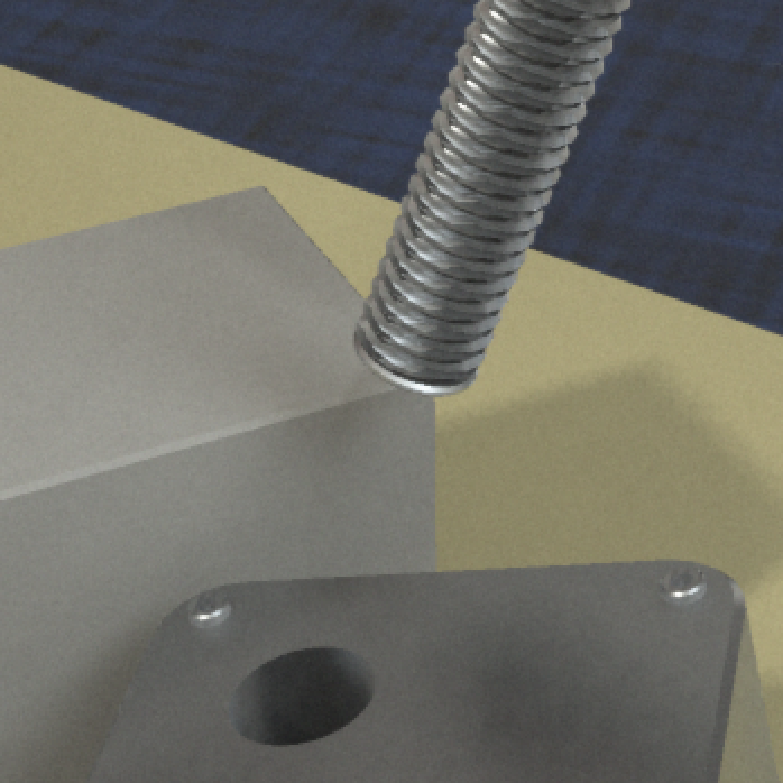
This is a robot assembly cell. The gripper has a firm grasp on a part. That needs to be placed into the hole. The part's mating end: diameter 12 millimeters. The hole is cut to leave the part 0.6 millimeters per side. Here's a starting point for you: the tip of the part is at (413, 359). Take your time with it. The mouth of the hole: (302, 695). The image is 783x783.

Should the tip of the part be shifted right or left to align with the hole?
left

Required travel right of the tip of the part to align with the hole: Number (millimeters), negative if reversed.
-17.3

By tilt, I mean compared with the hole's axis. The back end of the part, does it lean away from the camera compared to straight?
No

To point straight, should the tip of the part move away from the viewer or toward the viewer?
toward

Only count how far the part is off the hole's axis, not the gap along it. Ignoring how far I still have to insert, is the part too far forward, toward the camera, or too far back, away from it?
It's too far back.

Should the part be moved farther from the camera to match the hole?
No
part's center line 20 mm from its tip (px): (486, 173)
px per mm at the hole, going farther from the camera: 7.0
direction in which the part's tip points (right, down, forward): [-0.33, 0.79, 0.51]
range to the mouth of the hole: 22.8 cm
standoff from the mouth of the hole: 18.3 mm
